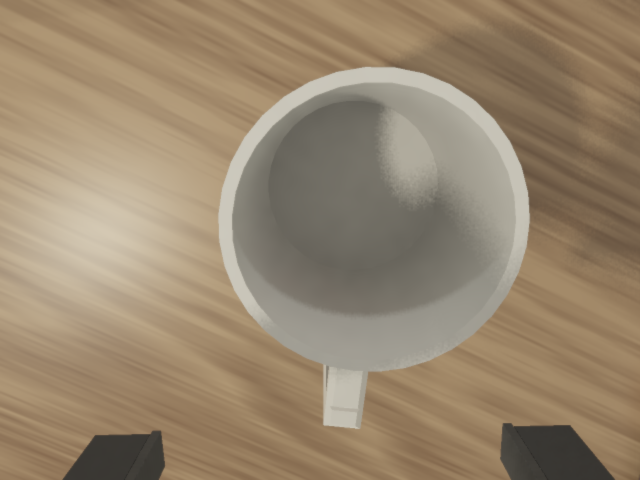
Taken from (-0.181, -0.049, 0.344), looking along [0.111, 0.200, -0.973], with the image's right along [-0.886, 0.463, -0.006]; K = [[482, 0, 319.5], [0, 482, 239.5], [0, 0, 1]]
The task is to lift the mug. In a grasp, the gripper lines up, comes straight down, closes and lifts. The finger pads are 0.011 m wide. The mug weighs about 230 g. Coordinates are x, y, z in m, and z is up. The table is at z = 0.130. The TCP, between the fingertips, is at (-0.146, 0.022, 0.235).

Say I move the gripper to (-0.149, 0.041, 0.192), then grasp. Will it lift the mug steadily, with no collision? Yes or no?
Yes

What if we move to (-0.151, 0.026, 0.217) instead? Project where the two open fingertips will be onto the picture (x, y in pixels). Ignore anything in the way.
(203, 410) and (497, 404)
